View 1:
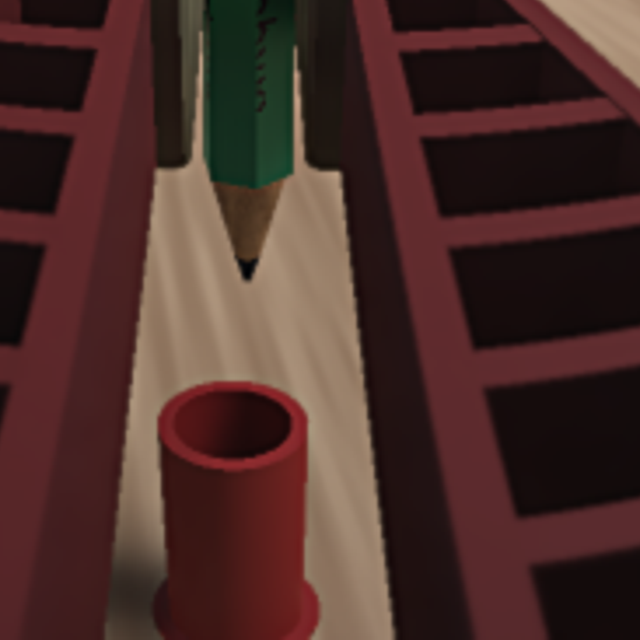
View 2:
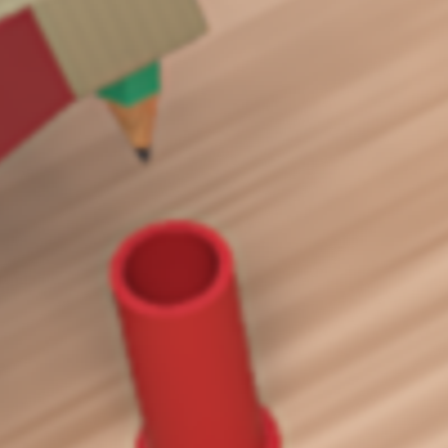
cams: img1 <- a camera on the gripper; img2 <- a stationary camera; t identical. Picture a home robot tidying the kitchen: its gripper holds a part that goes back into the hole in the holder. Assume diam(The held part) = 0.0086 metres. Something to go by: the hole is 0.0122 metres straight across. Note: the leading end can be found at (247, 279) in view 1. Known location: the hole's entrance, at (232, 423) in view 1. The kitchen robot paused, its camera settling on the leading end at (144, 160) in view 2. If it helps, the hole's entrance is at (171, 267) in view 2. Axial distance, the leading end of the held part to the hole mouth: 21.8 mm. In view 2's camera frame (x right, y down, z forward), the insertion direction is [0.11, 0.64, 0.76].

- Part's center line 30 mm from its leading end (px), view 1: (248, 14)
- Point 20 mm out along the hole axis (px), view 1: (231, 288)
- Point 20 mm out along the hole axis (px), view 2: (149, 159)
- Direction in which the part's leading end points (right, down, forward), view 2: [0.10, 0.64, 0.76]
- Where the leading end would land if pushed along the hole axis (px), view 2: (169, 278)
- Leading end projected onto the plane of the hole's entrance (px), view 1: (247, 428)
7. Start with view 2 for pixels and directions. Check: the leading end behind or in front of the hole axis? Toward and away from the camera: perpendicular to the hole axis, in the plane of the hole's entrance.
In front
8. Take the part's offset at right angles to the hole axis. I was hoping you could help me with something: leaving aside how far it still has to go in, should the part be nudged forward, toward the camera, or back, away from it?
back
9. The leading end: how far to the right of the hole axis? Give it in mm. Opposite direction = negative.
-1
